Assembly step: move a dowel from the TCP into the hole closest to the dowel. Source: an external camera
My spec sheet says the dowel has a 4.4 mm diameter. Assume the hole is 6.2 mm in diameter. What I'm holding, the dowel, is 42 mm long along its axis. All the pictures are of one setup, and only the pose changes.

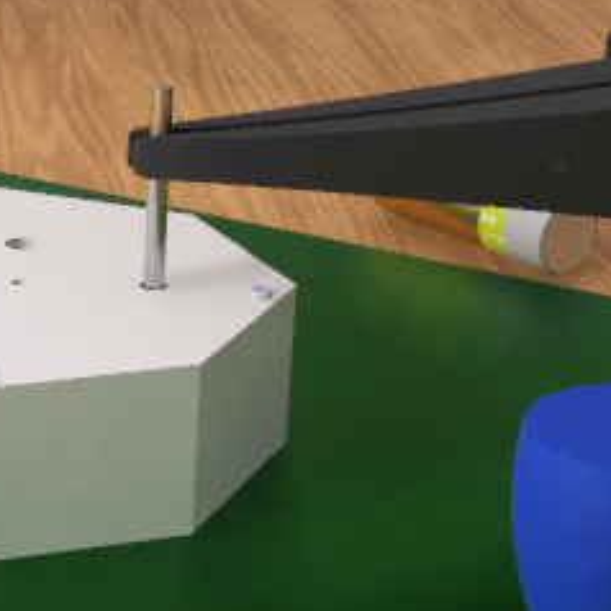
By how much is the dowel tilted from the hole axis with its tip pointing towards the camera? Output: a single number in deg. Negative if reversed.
0

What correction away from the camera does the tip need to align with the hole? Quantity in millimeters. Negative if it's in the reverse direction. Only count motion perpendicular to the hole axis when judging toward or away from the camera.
0.0

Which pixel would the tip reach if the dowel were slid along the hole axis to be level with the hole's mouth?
[153, 285]

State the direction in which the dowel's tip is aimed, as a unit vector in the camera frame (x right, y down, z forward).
[0.00, 0.90, 0.43]

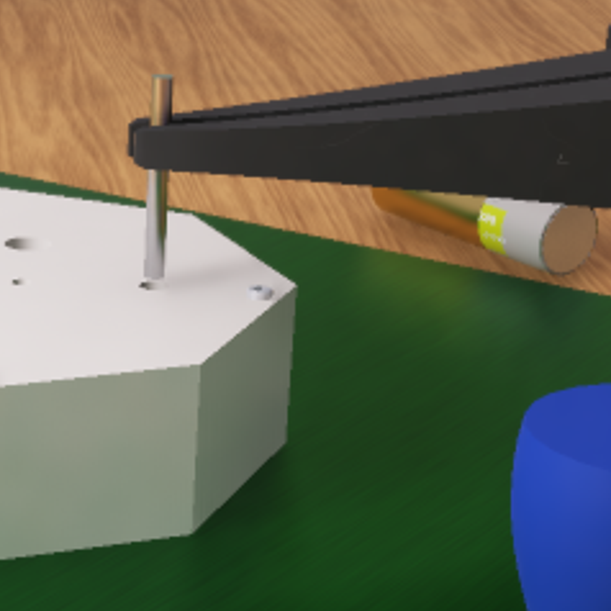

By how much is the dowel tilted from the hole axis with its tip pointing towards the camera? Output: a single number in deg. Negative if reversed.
0

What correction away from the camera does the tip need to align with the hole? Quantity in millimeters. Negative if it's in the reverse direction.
0.0

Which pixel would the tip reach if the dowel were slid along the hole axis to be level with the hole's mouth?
[153, 285]

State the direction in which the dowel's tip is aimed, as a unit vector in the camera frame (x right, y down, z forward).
[0.00, 0.90, 0.43]

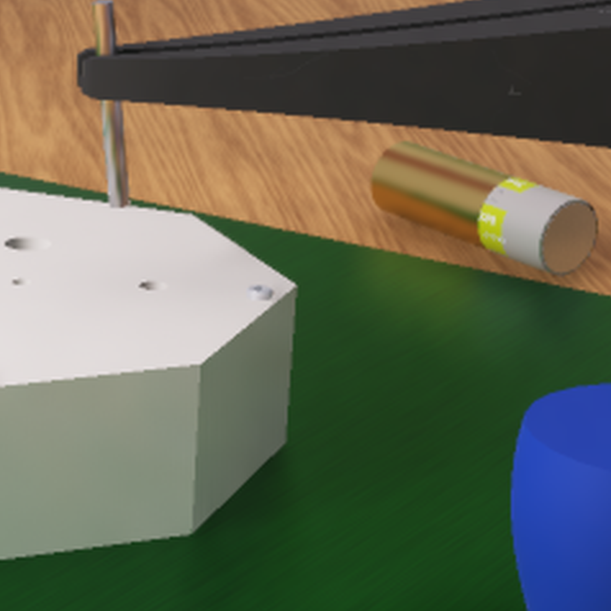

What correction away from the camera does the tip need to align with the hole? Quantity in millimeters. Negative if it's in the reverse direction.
-2.6

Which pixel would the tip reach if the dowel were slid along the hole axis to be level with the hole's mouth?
[117, 280]

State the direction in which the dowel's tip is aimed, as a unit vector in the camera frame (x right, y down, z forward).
[0.11, 0.90, 0.42]

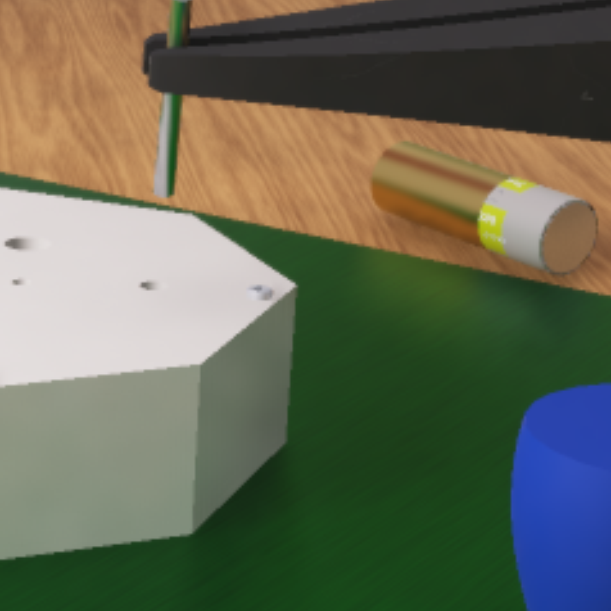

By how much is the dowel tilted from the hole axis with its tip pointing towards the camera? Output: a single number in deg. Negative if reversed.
-10

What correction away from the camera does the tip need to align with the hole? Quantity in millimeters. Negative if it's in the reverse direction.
0.7

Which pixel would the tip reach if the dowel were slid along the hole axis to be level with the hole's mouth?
[159, 286]

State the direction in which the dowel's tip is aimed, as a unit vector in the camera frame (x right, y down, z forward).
[-0.03, 0.81, 0.59]

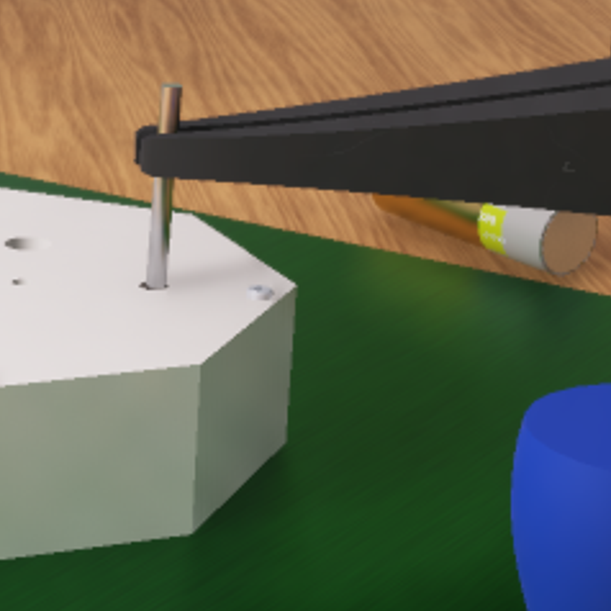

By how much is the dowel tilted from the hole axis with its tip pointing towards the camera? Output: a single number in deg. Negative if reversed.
0

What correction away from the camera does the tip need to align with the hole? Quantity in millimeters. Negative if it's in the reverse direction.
-0.2

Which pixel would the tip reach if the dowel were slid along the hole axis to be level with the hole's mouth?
[155, 285]

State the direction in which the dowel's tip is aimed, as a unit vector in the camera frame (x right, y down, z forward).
[-0.04, 0.90, 0.43]

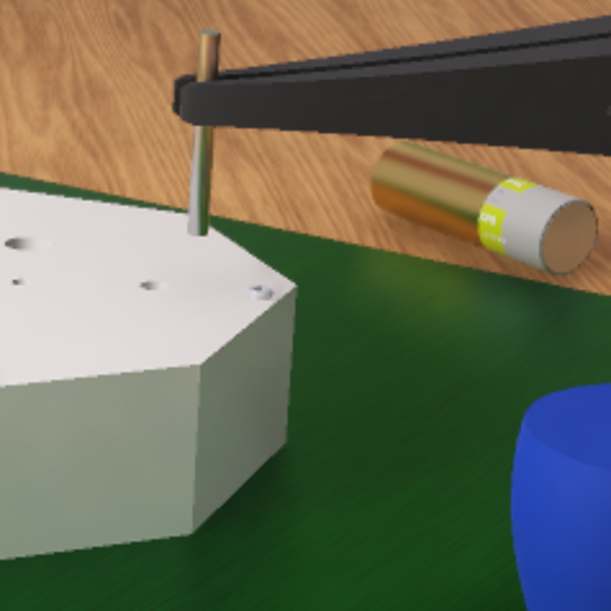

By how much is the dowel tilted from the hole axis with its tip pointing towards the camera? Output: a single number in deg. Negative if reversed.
-2

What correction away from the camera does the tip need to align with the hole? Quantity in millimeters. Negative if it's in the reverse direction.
-1.9

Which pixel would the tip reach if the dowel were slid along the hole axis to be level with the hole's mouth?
[195, 284]

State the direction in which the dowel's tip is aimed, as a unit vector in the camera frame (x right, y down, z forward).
[-0.01, 0.88, 0.47]

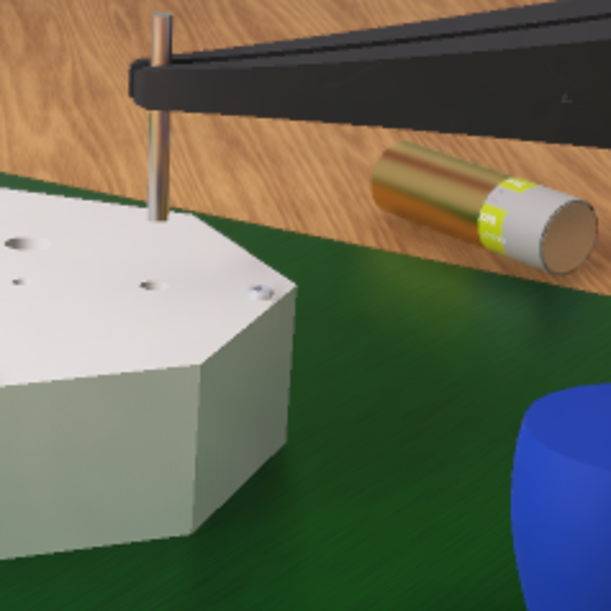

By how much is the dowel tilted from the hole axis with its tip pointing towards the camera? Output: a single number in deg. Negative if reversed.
2

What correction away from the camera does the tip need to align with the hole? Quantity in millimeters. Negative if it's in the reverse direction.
-1.5

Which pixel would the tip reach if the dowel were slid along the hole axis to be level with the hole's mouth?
[155, 283]

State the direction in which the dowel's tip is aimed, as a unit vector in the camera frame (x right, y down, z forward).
[0.01, 0.92, 0.40]

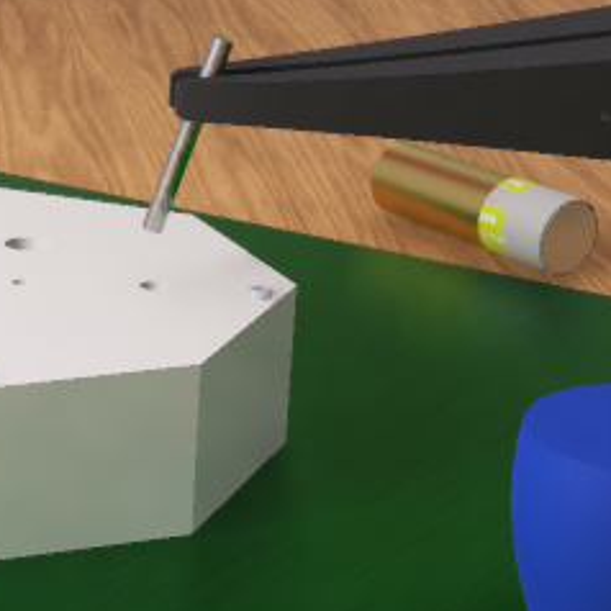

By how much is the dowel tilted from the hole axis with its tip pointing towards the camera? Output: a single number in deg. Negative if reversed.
-1

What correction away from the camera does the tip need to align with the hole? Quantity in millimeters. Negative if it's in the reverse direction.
-3.3

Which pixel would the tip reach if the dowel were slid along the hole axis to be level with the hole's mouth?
[149, 280]

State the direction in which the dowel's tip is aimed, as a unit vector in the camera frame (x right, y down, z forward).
[-0.31, 0.84, 0.45]
